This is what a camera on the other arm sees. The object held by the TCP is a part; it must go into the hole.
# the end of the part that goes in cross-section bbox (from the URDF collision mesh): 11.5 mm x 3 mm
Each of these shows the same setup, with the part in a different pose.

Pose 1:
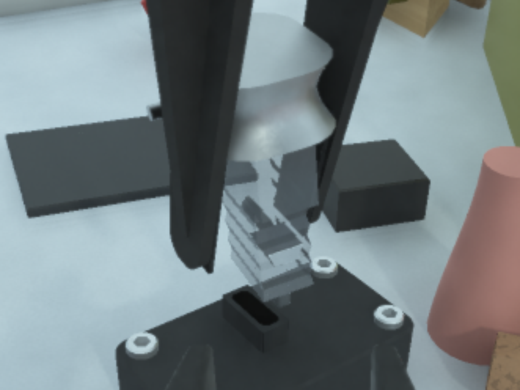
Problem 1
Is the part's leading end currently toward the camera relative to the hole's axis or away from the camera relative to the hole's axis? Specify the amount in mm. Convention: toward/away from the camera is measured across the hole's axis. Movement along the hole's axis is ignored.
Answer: toward, 1.5 mm

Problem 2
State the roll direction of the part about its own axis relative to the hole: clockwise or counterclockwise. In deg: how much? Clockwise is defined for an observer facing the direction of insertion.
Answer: clockwise, 12°

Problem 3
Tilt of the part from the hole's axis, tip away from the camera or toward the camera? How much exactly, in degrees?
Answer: away, 2°

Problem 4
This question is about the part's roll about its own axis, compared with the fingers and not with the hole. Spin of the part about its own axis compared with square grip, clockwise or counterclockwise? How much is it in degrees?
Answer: clockwise, 12°

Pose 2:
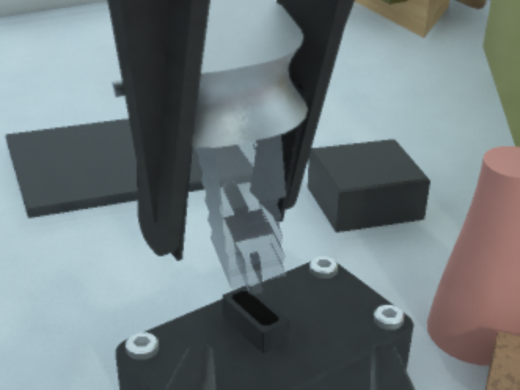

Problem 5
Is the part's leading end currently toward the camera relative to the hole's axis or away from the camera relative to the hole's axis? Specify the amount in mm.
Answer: toward, 2.3 mm

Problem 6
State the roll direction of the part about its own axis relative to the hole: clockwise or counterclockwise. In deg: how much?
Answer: clockwise, 20°

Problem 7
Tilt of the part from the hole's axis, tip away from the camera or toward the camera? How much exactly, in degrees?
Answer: away, 3°

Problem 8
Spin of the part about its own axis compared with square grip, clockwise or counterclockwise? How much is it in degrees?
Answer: clockwise, 20°

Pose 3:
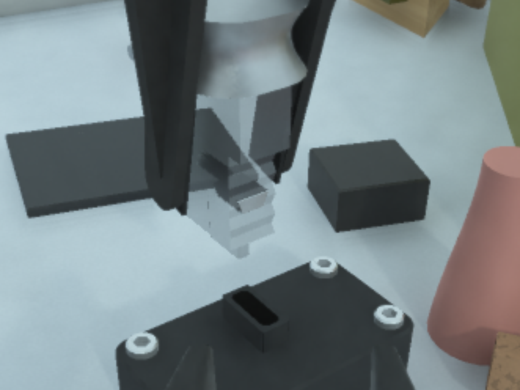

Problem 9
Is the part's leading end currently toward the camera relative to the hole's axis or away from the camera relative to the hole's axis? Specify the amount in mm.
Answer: away, 6.9 mm

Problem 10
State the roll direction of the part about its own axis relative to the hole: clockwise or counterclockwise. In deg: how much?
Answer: counterclockwise, 1°

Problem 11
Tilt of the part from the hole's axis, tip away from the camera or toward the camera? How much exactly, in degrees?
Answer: 0°

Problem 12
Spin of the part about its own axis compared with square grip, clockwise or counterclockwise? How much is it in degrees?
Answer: counterclockwise, 2°

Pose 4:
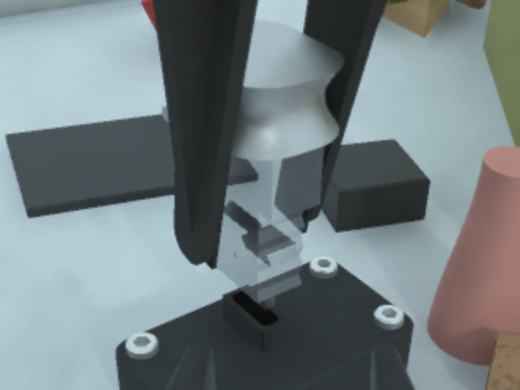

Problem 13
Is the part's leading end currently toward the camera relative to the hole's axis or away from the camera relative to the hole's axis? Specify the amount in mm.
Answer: 0.0 mm

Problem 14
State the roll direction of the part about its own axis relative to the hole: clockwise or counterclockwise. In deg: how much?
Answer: 0°

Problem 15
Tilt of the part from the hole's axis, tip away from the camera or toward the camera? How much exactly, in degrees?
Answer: 0°

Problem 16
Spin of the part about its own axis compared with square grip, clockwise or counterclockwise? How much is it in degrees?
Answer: 0°

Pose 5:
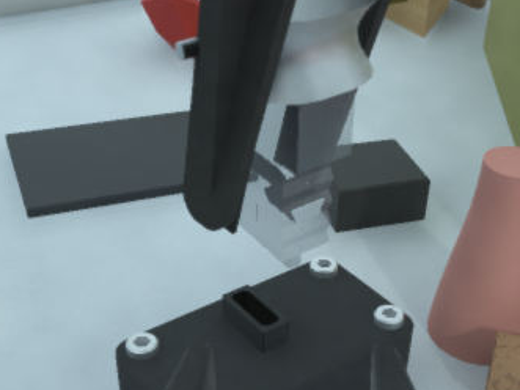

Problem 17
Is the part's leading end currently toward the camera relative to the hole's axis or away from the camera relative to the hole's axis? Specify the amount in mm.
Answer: toward, 6.3 mm

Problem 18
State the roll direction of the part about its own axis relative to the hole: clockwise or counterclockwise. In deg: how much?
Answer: clockwise, 1°

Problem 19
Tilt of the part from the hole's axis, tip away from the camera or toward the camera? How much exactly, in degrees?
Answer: away, 4°

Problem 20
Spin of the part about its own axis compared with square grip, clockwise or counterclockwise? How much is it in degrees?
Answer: clockwise, 14°

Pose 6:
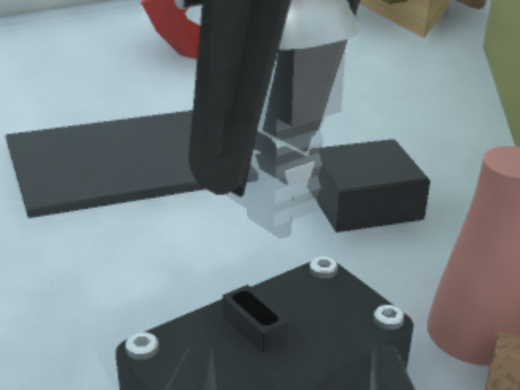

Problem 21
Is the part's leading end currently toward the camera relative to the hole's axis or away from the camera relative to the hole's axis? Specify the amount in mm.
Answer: toward, 1.1 mm

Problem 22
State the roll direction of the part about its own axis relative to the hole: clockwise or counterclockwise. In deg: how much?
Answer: counterclockwise, 2°

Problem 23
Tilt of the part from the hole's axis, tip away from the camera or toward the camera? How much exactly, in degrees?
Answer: toward, 4°

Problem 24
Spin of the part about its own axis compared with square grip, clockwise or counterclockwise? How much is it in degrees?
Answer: clockwise, 20°

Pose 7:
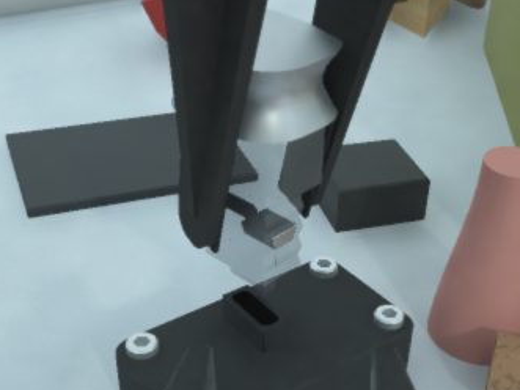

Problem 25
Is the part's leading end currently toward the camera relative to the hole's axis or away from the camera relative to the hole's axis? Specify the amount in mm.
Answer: away, 3.4 mm

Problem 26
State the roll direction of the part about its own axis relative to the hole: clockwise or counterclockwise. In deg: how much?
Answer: counterclockwise, 11°

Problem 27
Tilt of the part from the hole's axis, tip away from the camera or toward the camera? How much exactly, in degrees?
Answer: 0°

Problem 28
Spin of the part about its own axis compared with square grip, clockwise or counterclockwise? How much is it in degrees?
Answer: counterclockwise, 12°

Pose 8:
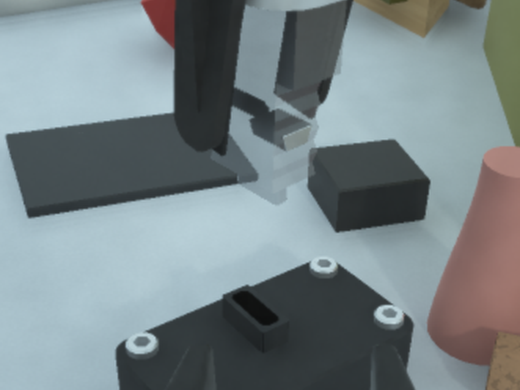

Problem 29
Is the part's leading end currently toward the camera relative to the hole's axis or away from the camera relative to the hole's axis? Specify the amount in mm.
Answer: toward, 1.4 mm

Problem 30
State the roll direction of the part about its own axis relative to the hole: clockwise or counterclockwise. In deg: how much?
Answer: counterclockwise, 7°

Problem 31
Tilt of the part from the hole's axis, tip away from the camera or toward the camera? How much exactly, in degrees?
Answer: 0°

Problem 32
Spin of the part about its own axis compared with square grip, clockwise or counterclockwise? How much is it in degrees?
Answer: 0°
